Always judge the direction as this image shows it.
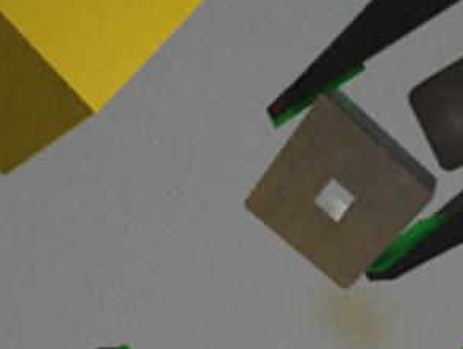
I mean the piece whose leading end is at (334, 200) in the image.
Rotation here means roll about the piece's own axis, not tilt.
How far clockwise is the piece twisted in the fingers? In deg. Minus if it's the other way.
-19
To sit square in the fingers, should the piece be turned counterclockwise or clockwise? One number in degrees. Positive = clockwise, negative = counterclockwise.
19
